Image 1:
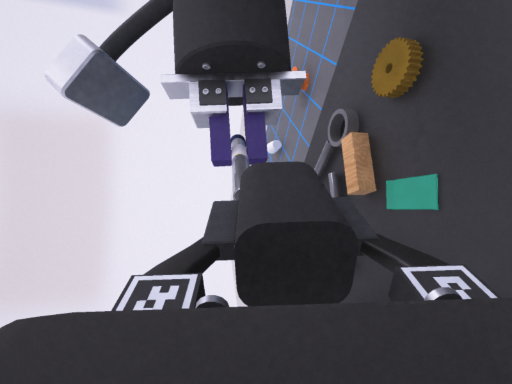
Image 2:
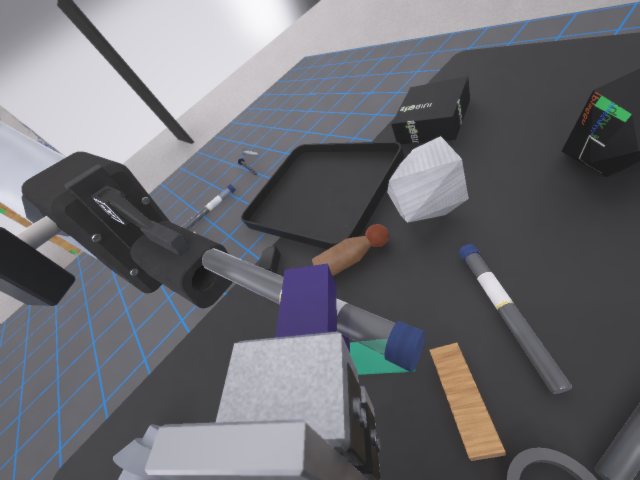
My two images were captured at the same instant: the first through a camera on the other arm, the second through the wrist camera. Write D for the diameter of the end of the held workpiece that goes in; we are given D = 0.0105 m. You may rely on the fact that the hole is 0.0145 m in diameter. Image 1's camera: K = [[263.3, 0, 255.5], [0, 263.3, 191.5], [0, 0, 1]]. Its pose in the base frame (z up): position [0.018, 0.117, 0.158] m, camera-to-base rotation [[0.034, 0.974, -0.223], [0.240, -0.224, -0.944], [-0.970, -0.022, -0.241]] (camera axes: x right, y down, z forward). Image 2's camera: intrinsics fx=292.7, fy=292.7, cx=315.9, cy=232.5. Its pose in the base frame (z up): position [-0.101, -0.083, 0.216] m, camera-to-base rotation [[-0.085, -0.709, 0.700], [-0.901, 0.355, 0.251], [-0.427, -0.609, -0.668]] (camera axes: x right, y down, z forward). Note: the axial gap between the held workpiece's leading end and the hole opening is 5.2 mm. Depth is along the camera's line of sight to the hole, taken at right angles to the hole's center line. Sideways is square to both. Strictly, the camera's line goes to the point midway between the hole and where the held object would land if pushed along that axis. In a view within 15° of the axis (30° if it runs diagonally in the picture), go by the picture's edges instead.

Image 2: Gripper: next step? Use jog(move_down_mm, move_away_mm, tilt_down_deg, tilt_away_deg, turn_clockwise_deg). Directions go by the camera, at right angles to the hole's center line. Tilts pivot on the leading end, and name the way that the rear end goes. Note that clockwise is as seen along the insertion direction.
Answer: jog(9.4, 8.9, 1, 4, 0)
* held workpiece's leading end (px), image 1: [244, 197]
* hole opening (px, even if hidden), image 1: [270, 188]
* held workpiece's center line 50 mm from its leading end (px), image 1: [240, 162]
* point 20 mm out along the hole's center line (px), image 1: [267, 172]
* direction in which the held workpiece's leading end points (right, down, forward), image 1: [0.09, 0.42, -0.90]
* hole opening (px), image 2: [205, 277]
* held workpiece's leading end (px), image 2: [210, 258]
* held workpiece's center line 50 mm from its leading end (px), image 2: [287, 293]
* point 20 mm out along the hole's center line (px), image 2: [231, 292]
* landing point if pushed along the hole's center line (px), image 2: [203, 255]
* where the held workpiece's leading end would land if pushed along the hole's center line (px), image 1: [244, 203]
